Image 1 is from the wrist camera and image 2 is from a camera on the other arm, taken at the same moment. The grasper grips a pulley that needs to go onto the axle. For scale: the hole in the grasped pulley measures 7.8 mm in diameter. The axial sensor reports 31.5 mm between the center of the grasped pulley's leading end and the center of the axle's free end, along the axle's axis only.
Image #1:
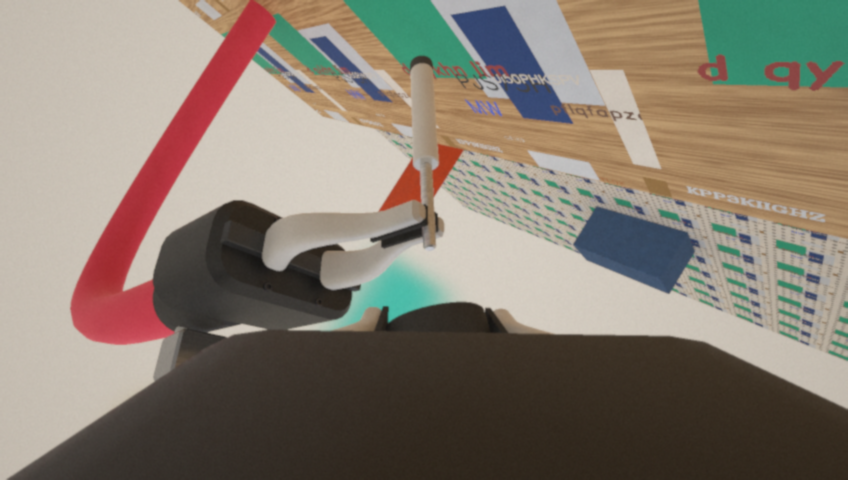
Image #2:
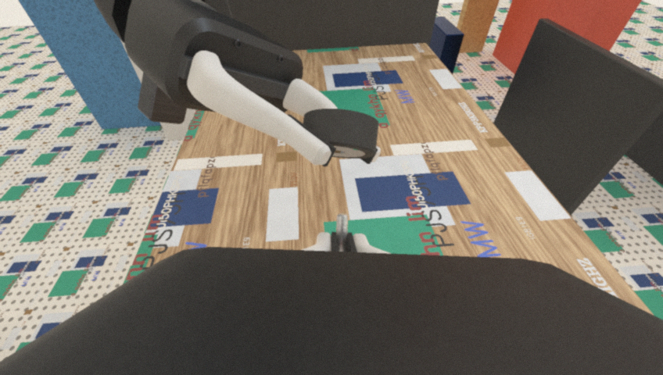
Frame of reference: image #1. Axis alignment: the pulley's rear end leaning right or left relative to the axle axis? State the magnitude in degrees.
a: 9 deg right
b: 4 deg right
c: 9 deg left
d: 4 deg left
a
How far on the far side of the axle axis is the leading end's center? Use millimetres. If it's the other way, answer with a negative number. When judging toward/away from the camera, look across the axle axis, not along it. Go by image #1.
-4
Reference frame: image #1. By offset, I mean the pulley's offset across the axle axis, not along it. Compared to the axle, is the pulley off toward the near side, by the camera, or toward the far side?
Toward the near side, 4 mm.
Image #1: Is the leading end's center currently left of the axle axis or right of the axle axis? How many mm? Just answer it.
0 mm
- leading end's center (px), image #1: (433, 319)
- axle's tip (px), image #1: (429, 249)
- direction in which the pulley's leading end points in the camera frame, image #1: [-0.18, -0.87, 0.45]
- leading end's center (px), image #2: (337, 151)
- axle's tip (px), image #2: (342, 214)
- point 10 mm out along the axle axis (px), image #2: (343, 194)
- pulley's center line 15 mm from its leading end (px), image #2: (340, 122)
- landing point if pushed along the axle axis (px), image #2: (335, 212)
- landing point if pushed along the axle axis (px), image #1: (430, 244)
